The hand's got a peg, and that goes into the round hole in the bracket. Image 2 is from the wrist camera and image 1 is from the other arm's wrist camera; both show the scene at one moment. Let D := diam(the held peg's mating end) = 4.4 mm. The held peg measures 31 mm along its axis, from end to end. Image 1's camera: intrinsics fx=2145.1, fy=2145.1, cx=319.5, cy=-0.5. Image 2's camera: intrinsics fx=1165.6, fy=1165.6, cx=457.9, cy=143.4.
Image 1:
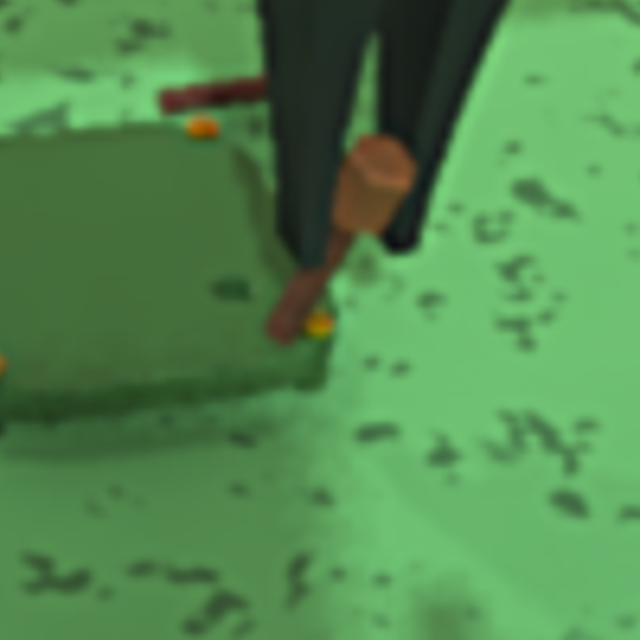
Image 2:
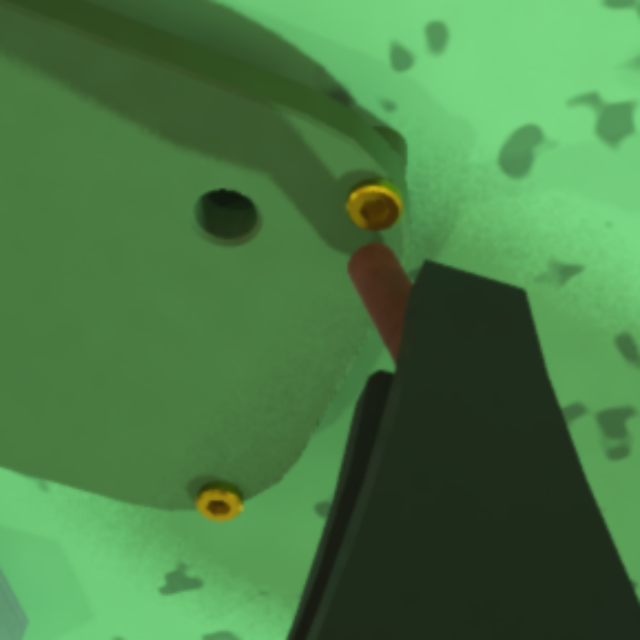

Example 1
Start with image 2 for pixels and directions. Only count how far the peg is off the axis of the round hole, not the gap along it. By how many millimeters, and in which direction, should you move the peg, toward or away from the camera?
0.9 mm toward the camera
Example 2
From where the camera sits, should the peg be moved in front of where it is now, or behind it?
in front
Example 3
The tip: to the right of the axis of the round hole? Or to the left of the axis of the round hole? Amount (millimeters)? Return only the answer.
13.1 mm right
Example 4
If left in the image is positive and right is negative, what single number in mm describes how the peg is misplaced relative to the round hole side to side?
-13.1 mm
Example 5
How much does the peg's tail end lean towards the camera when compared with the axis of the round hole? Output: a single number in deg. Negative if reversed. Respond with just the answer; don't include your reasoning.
11
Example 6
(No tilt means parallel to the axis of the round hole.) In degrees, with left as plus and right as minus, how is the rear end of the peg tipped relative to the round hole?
-19°
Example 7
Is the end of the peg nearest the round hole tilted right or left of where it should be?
left
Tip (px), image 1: [280, 330]
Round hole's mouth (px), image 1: [234, 287]
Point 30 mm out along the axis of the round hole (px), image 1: [250, 83]
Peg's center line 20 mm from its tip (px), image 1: [346, 222]
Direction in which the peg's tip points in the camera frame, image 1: [-0.40, 0.73, 0.55]
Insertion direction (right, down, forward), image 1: [-0.09, 0.89, 0.44]
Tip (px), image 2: [371, 264]
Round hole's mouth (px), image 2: [224, 217]
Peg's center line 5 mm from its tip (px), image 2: [389, 295]
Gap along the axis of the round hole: 1.9 mm
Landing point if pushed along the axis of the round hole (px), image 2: [373, 251]
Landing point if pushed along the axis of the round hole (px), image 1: [279, 343]
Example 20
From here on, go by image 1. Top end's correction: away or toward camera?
away
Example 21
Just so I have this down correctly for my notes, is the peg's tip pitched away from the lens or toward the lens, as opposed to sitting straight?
Away
